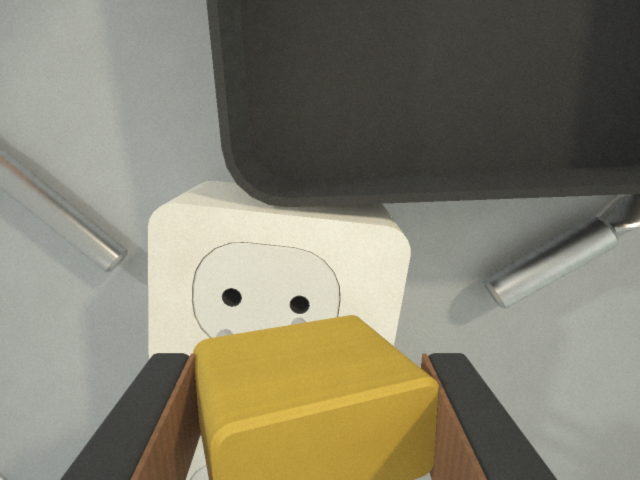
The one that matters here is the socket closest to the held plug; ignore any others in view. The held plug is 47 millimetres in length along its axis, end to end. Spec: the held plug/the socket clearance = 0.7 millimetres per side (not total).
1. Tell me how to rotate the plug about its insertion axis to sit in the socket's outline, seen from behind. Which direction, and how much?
Clockwise, 6 degrees
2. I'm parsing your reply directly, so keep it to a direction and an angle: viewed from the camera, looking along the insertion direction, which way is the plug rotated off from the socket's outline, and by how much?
counterclockwise 6°
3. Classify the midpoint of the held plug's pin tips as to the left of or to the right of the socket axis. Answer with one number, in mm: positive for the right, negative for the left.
1
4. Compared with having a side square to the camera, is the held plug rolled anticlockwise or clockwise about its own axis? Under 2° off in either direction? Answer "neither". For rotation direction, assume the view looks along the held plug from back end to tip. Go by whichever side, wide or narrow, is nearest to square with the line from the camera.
Clockwise
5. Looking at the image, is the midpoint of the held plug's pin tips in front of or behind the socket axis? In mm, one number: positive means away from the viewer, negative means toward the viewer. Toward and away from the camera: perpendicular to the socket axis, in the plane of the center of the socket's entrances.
2
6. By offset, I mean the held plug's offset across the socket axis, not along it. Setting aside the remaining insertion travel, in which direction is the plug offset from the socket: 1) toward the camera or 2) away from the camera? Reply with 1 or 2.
2
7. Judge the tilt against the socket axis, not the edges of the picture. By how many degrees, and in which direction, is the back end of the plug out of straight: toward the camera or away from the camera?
10°, toward the camera
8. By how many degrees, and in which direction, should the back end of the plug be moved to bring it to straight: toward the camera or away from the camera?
10°, away from the camera
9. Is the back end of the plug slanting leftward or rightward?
It slants rightward.
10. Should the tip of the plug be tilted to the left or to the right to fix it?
The tip should be tilted to the right.
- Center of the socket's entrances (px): [265, 301]
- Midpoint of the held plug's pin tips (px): [262, 330]
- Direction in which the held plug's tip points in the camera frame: [-0.34, -0.21, 0.92]
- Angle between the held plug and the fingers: 21°
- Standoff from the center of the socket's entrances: 12 mm
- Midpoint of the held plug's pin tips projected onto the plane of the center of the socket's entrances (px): [267, 309]
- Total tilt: 22°
